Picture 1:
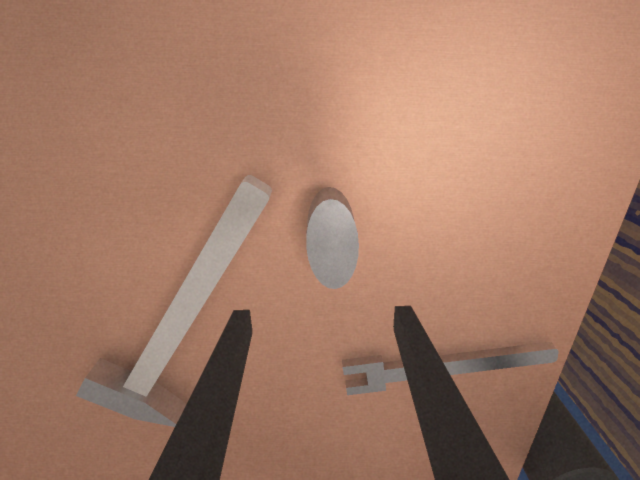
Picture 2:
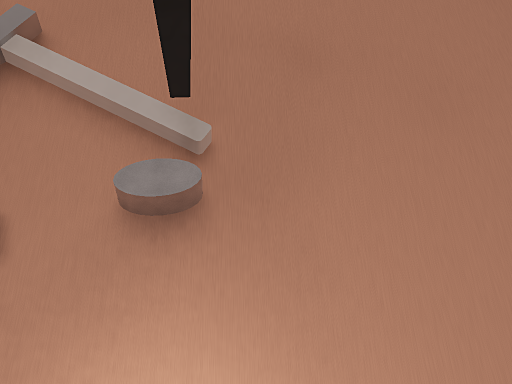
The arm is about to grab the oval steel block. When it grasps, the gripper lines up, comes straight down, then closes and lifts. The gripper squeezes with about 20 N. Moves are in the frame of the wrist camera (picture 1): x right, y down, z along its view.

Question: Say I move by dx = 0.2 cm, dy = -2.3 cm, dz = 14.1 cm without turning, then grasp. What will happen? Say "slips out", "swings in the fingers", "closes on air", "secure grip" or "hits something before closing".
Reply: secure grip

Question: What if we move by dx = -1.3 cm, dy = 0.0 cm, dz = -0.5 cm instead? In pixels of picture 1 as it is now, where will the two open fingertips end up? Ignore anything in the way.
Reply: (217, 323) and (364, 320)

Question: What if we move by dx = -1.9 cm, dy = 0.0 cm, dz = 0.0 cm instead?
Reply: (207, 320) and (350, 316)

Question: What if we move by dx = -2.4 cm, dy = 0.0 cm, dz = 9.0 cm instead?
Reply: (240, 291) and (331, 288)

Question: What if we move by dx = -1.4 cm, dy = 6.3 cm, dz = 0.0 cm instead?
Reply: (218, 468) and (360, 465)

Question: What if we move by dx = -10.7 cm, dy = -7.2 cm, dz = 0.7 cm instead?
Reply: (15, 155) and (152, 151)

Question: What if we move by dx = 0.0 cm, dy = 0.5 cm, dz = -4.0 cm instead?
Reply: (228, 363) and (418, 358)

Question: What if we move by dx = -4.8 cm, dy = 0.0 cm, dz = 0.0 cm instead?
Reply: (138, 320) and (280, 316)
